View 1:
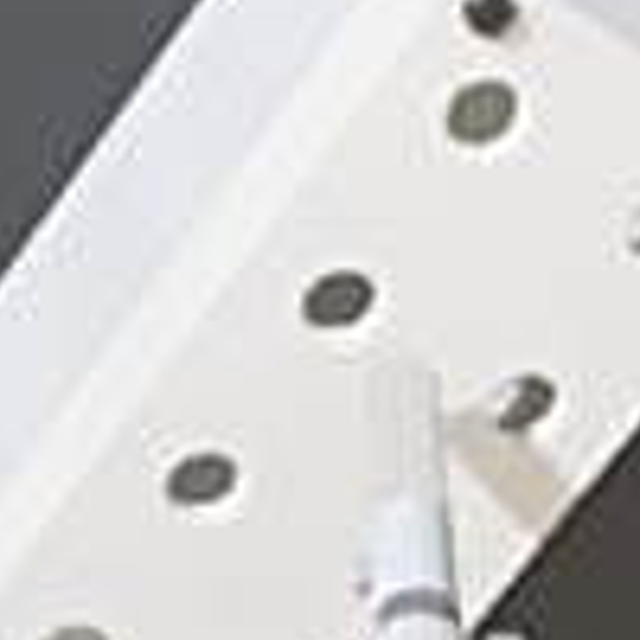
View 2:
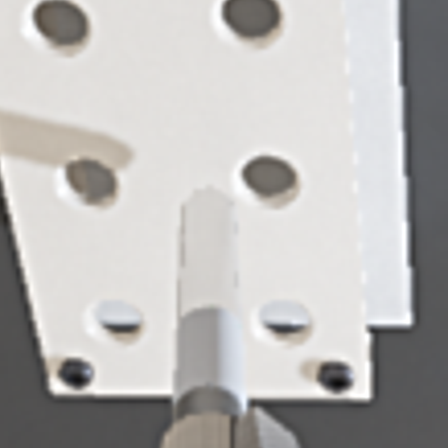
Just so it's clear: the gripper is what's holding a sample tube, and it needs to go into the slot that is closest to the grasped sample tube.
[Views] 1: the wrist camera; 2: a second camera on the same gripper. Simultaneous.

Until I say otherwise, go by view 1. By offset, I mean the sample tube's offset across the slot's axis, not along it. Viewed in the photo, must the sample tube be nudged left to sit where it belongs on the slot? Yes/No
Yes

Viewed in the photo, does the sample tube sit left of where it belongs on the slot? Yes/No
No

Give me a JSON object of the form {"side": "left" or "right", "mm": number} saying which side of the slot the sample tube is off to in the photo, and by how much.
{"side": "right", "mm": 3.8}

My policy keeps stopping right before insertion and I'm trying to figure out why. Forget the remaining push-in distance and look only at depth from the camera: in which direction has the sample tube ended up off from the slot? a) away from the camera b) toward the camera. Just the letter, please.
a

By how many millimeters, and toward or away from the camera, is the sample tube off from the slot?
7.1 mm away from the camera.

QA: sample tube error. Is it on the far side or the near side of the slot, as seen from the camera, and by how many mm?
Far side, 7.1 mm

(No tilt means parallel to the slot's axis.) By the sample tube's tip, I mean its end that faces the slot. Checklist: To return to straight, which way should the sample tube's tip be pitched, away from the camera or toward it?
The tip should be pitched 3° toward the camera.

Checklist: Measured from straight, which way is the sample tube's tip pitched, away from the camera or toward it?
The tip is pitched 3° away from the camera.

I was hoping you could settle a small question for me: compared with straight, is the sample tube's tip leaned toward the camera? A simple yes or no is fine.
No

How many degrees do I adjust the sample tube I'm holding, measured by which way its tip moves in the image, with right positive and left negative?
-8°

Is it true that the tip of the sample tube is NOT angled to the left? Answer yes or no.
yes

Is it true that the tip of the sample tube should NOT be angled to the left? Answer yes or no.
no
